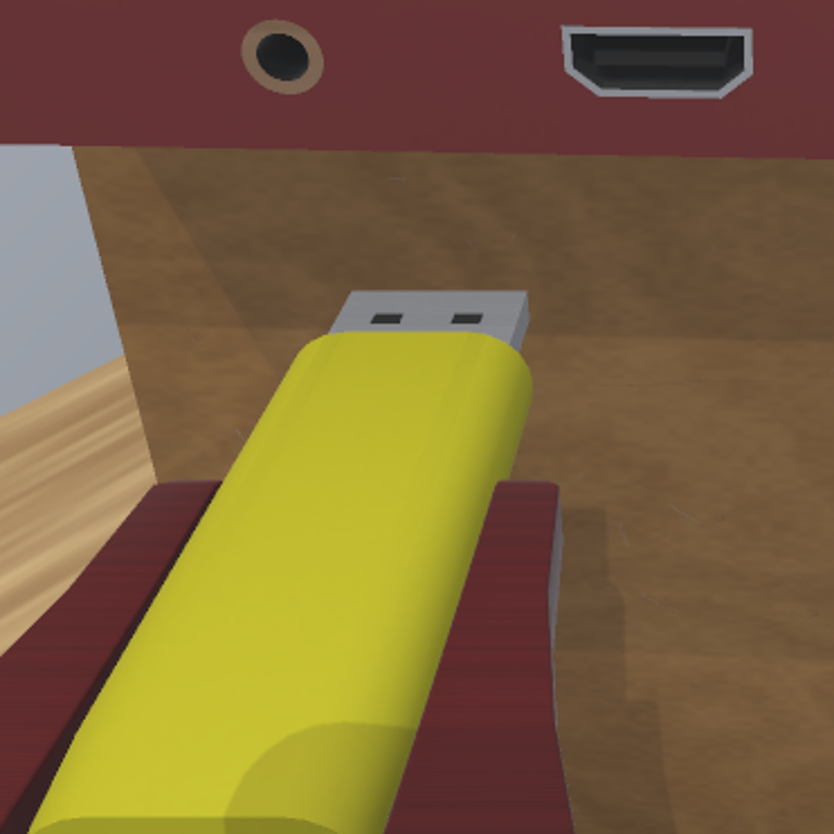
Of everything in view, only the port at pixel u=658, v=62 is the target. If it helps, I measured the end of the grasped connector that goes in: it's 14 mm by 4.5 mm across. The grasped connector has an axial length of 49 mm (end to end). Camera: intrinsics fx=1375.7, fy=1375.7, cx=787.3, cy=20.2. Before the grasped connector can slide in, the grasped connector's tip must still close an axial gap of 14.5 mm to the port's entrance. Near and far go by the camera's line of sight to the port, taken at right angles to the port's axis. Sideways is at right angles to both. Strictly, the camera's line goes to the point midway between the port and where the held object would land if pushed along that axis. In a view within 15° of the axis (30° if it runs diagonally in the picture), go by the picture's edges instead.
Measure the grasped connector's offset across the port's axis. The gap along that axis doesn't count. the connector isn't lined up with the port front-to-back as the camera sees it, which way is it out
back, away from the camera
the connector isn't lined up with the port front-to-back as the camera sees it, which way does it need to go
forward, toward the camera
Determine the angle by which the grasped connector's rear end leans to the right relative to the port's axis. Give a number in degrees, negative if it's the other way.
+1
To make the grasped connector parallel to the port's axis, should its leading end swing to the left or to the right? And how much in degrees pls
Right, 1°
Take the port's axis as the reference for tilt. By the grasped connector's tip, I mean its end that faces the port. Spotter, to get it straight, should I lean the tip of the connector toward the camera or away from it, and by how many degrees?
Toward the camera, 5°
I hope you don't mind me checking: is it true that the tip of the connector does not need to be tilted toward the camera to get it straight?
No
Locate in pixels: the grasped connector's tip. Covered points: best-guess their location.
(442, 313)
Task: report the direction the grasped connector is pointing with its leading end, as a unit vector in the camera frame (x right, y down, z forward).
[0.00, -0.35, 0.94]
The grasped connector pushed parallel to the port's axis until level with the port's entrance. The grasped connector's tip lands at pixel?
(488, 216)
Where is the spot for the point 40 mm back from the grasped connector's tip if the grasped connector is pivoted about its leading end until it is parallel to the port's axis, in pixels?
(233, 760)
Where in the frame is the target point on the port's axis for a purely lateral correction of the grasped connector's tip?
(631, 147)
